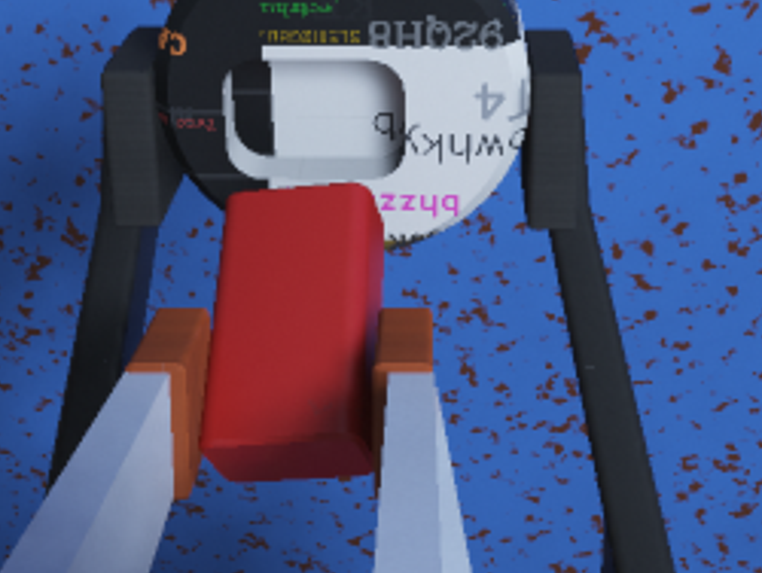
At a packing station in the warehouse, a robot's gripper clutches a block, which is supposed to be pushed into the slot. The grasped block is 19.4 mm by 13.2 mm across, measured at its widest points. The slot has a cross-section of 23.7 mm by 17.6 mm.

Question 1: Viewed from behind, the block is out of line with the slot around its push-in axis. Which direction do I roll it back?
Clockwise
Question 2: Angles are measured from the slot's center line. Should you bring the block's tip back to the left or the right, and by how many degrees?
The right, 6°
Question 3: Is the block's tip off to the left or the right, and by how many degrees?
The left, 6°
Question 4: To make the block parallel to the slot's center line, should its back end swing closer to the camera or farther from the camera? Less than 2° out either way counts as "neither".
closer
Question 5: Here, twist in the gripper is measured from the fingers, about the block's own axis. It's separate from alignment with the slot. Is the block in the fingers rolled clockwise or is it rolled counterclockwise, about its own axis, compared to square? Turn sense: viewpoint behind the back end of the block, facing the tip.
counterclockwise
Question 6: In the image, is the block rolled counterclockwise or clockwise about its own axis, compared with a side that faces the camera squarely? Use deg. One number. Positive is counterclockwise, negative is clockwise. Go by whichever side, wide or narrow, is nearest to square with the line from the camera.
16
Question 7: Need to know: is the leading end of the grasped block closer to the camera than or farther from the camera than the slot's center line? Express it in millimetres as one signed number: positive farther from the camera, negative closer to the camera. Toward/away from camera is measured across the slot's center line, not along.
11.2
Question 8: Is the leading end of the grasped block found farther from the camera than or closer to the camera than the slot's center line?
farther
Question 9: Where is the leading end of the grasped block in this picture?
(306, 210)
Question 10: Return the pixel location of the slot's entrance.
(315, 120)
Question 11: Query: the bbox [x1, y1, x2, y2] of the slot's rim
[220, 59, 405, 180]
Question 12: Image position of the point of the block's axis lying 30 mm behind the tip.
(291, 430)
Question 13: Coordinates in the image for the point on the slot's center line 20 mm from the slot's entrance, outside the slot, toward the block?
(298, 198)
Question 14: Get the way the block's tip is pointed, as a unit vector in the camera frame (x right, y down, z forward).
[0.01, -0.80, 0.61]
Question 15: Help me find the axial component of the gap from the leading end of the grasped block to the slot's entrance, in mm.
4.0 mm
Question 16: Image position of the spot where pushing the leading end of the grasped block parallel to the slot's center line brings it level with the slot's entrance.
(309, 194)
